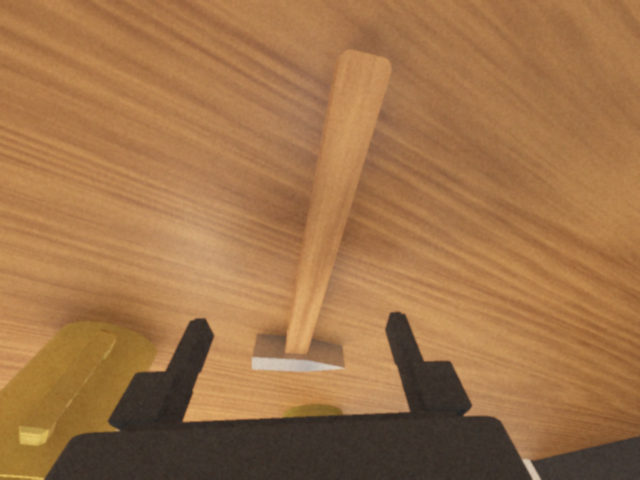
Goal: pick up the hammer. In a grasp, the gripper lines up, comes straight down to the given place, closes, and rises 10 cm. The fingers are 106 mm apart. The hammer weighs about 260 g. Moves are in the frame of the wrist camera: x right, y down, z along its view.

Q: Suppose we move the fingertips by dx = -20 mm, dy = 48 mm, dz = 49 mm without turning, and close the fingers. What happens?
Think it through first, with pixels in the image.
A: Open fingertips: [216, 362] and [345, 357]
Their height above the table: 24 mm
Way in: clear.
Between the pads: nothing. They close 3 mm short of it.
Answer: The fingers miss it, and close on air.
